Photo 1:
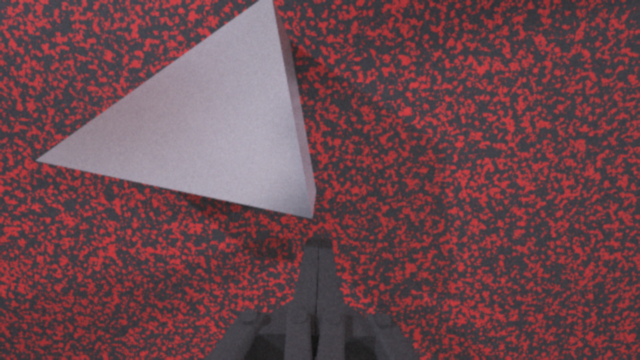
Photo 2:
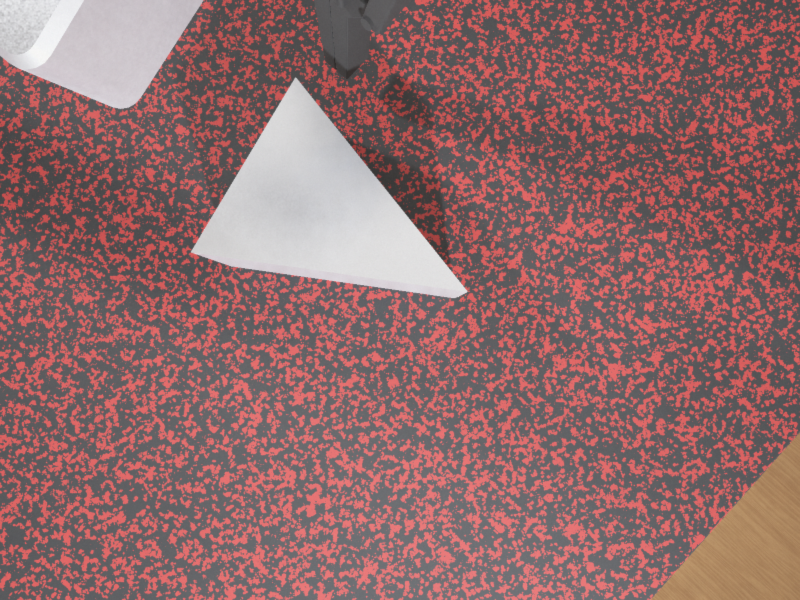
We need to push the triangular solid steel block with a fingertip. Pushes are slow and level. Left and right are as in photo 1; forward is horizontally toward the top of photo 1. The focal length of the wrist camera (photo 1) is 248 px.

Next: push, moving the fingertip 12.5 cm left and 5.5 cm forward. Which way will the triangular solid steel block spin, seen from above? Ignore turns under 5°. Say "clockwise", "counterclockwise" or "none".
none

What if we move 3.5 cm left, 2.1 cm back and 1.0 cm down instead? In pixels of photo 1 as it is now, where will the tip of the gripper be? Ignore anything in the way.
(258, 275)

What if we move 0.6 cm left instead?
(308, 251)
